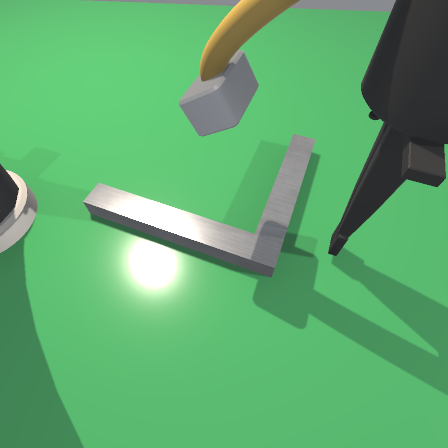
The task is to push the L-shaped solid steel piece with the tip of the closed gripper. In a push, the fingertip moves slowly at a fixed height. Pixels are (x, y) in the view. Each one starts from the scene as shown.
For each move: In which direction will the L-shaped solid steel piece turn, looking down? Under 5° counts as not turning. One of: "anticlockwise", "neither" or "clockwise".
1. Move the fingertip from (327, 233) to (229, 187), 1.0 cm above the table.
anticlockwise
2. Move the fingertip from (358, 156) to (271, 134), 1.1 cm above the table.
anticlockwise
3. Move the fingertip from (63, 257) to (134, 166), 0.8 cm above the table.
clockwise
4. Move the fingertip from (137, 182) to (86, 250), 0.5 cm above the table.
anticlockwise
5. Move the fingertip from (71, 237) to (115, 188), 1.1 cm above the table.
clockwise
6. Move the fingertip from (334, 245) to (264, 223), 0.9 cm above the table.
neither
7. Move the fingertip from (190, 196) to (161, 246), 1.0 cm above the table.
anticlockwise
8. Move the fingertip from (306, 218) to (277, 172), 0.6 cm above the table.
anticlockwise
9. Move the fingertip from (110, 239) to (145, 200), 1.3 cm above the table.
clockwise
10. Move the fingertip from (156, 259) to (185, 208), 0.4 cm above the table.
clockwise
